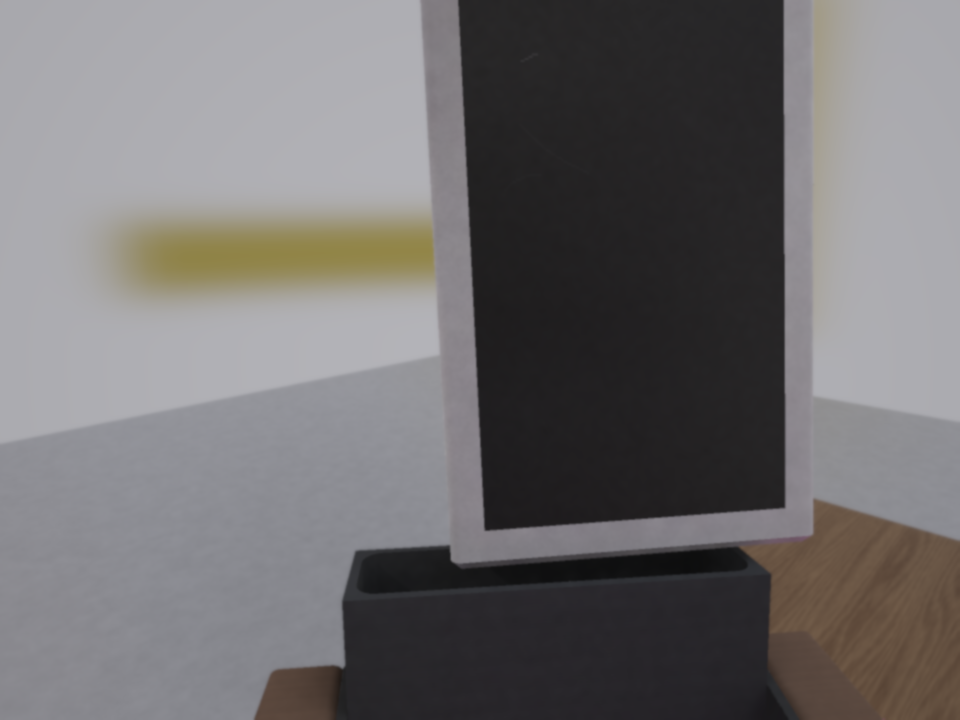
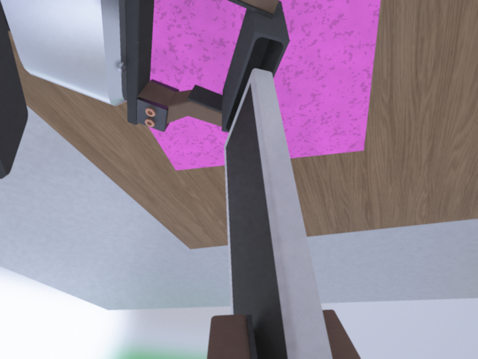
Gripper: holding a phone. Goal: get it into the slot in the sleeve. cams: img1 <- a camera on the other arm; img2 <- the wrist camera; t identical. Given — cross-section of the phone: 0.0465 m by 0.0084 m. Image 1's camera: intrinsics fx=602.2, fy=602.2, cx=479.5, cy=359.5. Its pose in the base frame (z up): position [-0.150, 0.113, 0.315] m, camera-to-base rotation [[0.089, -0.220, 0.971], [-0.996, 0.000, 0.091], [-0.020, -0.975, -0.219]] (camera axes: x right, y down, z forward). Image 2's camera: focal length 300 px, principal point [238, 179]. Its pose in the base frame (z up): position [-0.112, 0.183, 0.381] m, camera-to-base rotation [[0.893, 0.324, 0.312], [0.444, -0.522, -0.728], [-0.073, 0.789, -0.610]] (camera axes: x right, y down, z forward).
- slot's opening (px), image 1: [551, 561]
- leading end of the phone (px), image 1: [627, 545]
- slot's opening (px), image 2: [250, 92]
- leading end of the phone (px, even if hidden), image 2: [245, 112]
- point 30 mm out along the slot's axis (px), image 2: [254, 144]
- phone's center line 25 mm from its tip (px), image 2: [249, 154]
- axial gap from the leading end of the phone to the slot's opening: 1.4 mm
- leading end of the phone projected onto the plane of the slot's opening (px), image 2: [245, 110]
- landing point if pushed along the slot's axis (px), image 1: [627, 555]
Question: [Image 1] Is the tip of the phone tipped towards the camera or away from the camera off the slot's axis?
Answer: towards
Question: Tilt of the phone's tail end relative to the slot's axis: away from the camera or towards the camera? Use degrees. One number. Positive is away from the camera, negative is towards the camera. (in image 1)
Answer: 2
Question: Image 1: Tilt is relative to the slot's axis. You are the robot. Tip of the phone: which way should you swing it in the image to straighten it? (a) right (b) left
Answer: b
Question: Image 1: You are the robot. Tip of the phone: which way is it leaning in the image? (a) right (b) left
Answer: a
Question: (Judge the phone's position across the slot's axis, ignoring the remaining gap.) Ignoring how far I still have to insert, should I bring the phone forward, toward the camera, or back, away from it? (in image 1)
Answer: I should bring it forward.
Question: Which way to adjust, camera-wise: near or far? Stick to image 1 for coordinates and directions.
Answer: Near.
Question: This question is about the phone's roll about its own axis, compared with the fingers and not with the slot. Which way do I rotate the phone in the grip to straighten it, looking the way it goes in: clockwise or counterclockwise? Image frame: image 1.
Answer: counterclockwise
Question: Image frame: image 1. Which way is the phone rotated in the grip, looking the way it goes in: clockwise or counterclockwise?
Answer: clockwise
